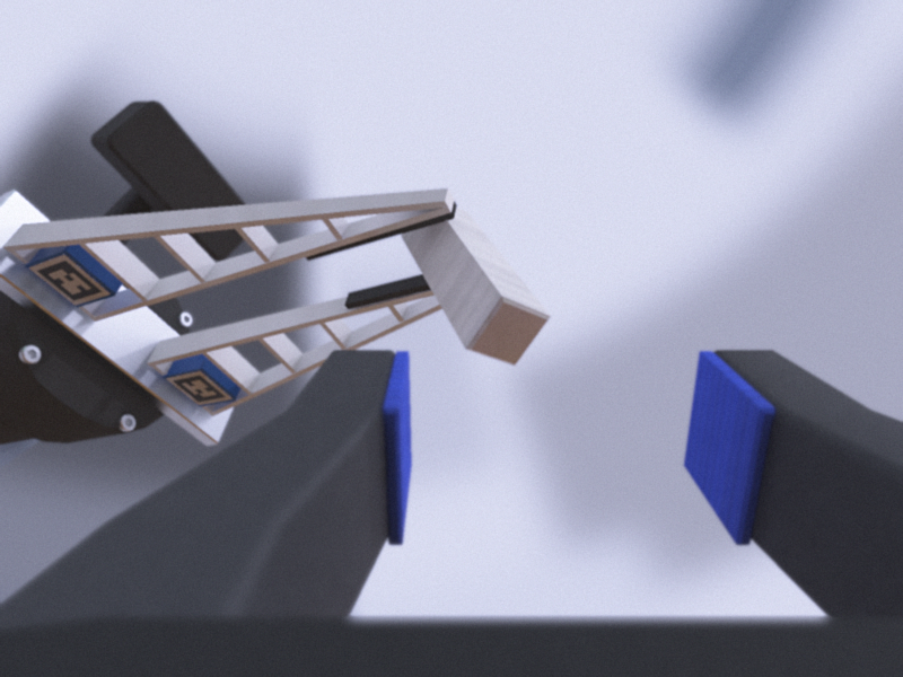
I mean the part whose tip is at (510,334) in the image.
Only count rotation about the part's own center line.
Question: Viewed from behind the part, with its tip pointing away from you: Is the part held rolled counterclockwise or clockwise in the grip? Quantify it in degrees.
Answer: 30° clockwise
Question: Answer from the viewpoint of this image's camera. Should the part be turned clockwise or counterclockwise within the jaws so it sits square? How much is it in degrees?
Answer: 30° clockwise
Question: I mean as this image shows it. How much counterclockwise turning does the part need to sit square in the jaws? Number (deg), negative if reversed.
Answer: -30
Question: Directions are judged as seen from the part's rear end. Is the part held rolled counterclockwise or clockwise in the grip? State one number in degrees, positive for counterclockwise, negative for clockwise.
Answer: -30
